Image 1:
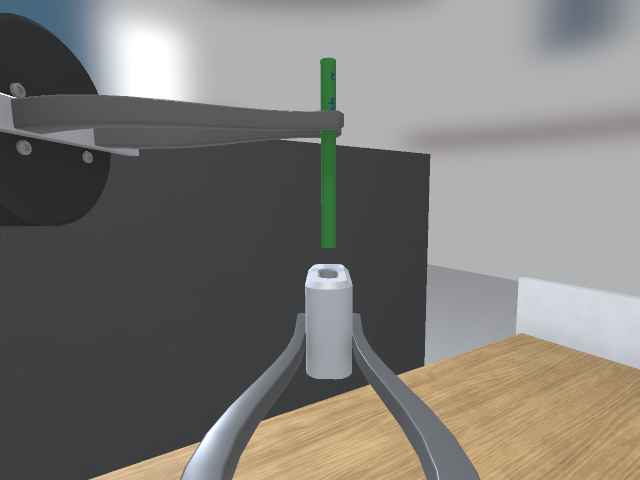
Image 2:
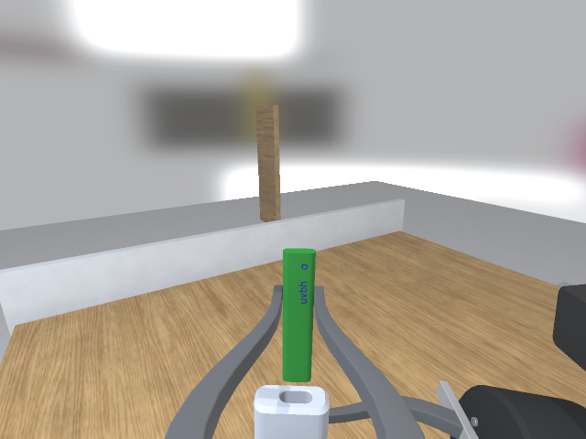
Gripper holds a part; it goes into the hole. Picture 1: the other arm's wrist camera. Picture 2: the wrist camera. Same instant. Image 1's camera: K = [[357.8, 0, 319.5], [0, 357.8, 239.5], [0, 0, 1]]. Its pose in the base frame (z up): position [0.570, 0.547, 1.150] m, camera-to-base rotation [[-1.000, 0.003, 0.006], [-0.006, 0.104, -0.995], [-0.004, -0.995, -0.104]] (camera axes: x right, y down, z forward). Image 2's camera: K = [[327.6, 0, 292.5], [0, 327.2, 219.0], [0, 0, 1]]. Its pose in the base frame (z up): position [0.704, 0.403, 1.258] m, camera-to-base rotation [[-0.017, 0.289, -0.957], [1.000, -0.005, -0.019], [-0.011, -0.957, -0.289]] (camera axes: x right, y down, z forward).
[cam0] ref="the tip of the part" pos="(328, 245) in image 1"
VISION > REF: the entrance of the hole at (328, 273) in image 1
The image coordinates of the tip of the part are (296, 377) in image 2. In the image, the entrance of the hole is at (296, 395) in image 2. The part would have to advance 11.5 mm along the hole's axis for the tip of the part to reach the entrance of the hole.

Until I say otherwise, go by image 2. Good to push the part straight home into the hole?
Yes. It's lined up and straight, so slide it straight in.
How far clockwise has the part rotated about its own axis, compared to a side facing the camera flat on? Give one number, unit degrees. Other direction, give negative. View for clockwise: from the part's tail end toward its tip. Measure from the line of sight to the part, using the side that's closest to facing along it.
0
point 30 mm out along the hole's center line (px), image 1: (328, 200)
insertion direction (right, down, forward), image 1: [0.01, 0.99, 0.13]
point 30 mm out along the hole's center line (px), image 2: (297, 347)
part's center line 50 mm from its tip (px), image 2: (298, 290)
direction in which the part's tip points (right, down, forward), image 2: [-0.01, 0.96, 0.29]
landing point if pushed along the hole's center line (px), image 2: (296, 395)
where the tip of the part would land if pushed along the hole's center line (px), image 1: (328, 273)
